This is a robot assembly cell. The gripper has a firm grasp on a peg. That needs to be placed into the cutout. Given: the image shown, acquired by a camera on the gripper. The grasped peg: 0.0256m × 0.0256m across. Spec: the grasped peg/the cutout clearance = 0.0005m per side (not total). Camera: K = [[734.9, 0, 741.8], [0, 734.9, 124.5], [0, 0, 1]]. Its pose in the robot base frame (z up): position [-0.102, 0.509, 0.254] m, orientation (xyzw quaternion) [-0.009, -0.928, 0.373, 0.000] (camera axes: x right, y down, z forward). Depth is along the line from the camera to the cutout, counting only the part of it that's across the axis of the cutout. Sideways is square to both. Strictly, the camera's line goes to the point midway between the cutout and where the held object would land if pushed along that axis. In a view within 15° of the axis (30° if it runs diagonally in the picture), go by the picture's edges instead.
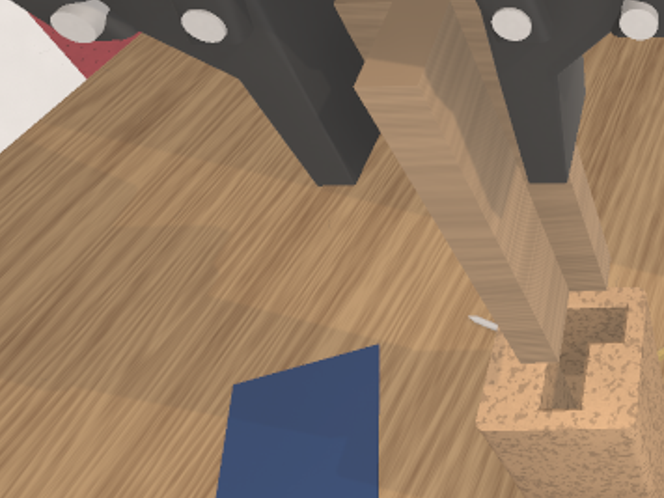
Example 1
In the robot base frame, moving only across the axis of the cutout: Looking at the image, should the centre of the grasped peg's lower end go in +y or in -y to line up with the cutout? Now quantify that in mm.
0.2 mm -y
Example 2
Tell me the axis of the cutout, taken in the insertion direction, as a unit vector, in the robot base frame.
[0.00, 0.00, -1.00]
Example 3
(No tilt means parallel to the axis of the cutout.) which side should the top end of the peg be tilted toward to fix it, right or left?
right
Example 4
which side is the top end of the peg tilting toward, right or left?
left
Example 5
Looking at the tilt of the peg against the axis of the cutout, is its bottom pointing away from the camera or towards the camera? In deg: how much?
2.0 degrees away
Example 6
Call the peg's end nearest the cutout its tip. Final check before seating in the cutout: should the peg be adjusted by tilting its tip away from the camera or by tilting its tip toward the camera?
It should be adjusted by tilting its tip 2.0° toward the camera.
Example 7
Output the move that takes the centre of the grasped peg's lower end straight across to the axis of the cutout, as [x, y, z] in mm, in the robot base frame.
[0.1, -0.2, 0.0]
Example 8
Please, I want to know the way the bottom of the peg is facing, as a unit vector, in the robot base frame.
[-0.02, -0.05, -1.00]
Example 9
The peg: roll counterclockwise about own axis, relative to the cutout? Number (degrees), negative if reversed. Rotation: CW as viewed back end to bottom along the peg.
0.0
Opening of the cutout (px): (566, 354)
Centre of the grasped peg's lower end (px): (548, 308)
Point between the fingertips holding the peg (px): (459, 136)
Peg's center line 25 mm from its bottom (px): (521, 250)
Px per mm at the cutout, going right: 4.2
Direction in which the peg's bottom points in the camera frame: [0.02, 0.66, 0.75]
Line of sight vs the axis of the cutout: 29.4 degrees
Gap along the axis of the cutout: 22.6 mm
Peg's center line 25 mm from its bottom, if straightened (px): (524, 245)
